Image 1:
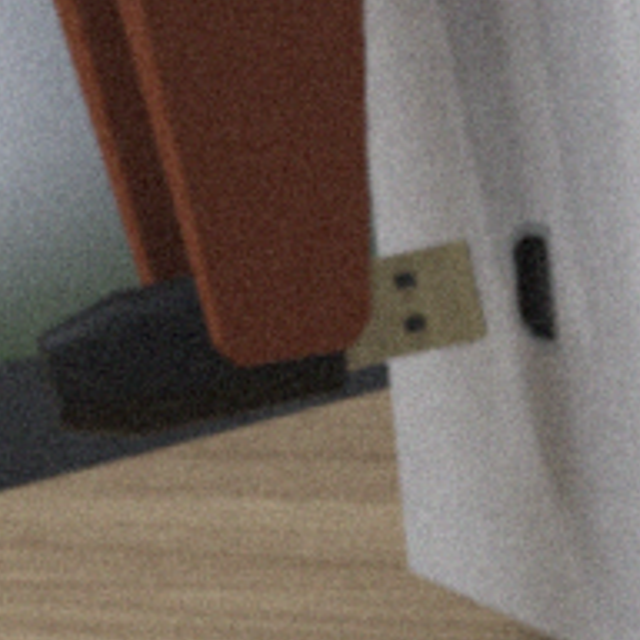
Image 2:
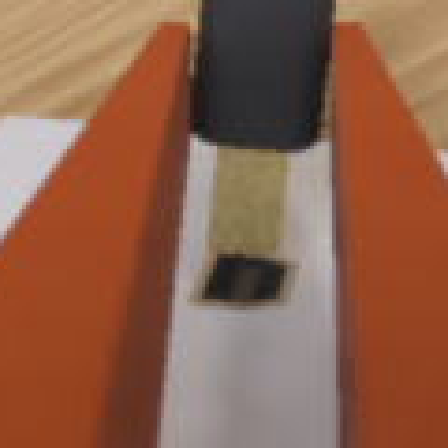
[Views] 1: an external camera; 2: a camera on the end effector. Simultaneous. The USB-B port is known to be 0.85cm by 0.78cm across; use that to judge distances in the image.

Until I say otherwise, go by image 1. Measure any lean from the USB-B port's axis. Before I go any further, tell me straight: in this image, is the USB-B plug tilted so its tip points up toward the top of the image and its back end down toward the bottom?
Yes

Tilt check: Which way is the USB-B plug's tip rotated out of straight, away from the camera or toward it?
The tip is rotated 6° toward the camera.

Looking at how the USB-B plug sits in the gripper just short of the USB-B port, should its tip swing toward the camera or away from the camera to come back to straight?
Its tip should swing 6° away from the camera.
